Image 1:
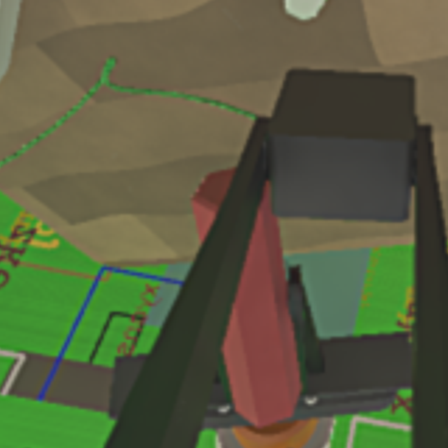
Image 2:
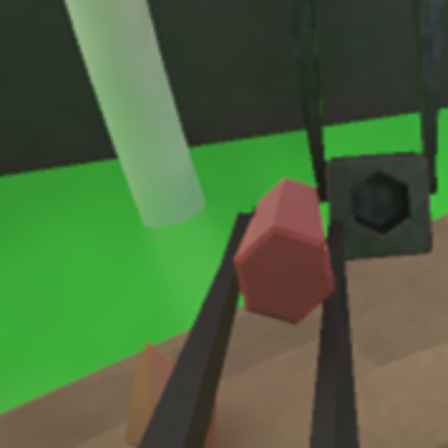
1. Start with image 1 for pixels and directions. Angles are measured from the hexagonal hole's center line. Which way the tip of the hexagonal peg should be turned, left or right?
It should be turned to the right.

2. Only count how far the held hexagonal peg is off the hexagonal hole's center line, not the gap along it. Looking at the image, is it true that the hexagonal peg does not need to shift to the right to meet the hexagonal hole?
No

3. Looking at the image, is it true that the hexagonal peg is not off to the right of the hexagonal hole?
Yes
